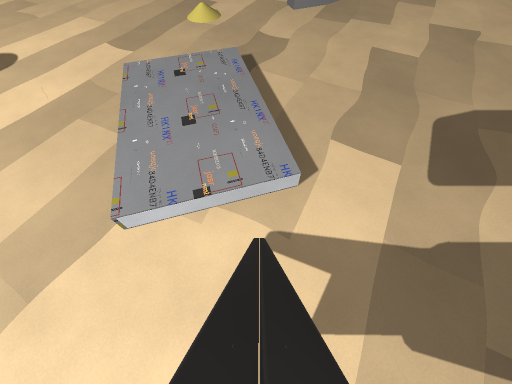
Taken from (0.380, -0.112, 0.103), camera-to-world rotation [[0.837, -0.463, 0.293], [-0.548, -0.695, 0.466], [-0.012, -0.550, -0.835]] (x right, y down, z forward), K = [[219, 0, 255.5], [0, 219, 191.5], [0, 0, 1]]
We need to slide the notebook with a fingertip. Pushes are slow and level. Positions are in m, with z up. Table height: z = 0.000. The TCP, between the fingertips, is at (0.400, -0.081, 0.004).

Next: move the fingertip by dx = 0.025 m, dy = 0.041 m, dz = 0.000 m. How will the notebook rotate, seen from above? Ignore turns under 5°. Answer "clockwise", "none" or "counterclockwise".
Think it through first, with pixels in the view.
The push goes from (259, 242) to (256, 164).
In the view, it goes mostly up.
The center of mass is at (195, 113).
The push's line passes right of the center of mass.
Pushing up, right of the center of mass, turns it counterclockwise.
Answer: counterclockwise

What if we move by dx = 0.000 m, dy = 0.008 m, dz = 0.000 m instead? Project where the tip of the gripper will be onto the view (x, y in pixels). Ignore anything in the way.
(250, 230)

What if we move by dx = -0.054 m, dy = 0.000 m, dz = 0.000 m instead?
(144, 315)
